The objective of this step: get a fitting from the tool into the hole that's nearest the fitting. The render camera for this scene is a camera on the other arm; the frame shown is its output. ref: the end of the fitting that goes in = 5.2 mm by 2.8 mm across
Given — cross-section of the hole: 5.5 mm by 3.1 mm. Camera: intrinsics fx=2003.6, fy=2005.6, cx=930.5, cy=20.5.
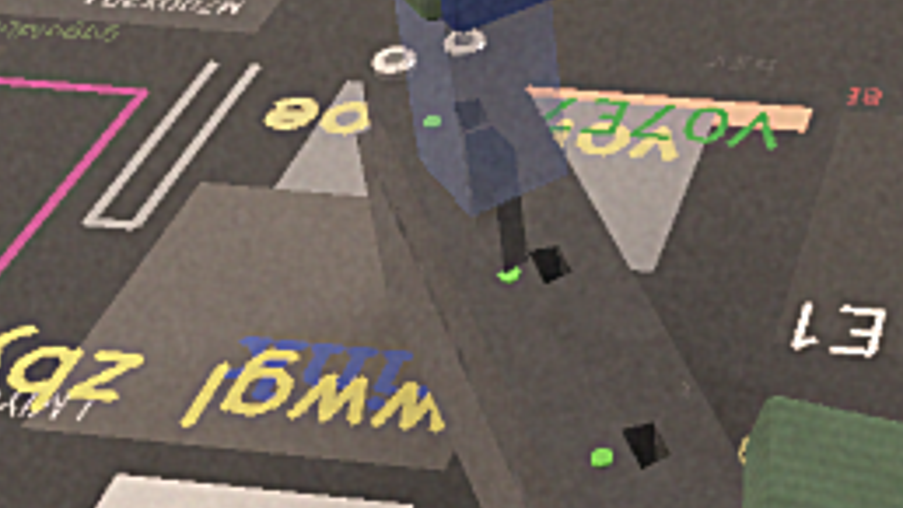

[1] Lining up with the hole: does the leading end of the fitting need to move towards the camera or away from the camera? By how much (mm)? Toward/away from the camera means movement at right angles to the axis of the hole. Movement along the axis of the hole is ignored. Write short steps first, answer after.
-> Tip at [505, 255], hole at [550, 263]
Gap along the axis ≈ 5.8 mm
Pushed straight in, it lands at [510, 298]
Its miss has a component of 28.8 px towards the camera
Scale that way ≈ 6.75 px/mm
Offset = 28.8 / 6.75 = 4.3 mm
=> away, 4.3 mm
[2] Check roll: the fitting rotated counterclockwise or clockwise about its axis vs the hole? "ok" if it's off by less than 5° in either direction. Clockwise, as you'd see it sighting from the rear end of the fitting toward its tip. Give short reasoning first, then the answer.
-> Across its tip, its midline runs from [492, 261] to [517, 250]
Matched to the hole, that would run from [491, 260] to [519, 251]
So it's rolled about 11° counterclockwise
=> counterclockwise
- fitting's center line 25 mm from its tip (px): [479, 51]
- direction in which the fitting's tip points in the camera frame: [-0.03, 0.82, 0.58]
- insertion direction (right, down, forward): [-0.03, 0.81, 0.59]
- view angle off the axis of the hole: 47°
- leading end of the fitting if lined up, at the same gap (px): [545, 221]
